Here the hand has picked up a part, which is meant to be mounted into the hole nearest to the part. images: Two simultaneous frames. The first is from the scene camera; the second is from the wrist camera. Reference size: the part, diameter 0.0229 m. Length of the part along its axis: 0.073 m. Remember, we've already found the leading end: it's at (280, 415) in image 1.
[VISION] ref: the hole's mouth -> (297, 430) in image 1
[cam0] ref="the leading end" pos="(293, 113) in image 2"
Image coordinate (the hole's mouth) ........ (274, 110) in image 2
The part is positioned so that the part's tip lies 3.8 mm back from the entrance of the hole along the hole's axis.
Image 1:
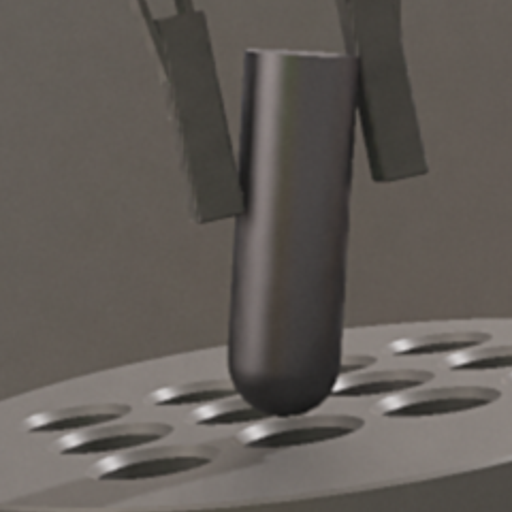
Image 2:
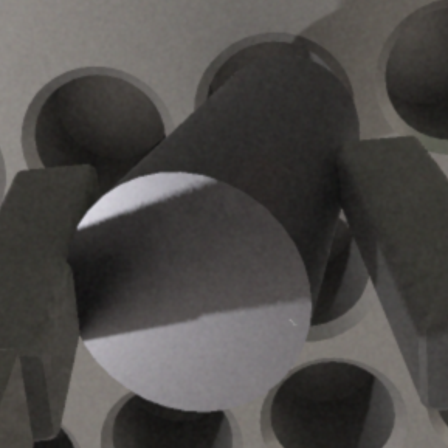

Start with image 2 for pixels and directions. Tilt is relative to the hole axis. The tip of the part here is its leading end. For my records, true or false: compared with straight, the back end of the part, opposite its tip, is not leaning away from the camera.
True

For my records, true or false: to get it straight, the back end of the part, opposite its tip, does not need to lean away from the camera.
False

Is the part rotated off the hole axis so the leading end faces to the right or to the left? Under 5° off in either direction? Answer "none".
right

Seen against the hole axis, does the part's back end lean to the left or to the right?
left

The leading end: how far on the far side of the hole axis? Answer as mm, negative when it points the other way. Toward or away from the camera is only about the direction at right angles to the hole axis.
-0.2
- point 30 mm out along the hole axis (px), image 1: (275, 283)
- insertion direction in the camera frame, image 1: [0.15, 0.99, 0.00]
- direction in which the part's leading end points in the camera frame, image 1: [-0.05, 1.00, 0.05]
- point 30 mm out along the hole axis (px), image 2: (282, 174)
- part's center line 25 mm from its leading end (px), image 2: (269, 153)
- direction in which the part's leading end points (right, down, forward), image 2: [0.26, -0.19, 0.95]
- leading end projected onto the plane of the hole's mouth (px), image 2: (292, 106)
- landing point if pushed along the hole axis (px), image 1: (283, 434)

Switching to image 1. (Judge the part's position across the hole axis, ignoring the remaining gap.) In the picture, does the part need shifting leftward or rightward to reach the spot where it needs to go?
It needs shifting rightward.

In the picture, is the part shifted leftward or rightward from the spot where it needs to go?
It's shifted leftward.
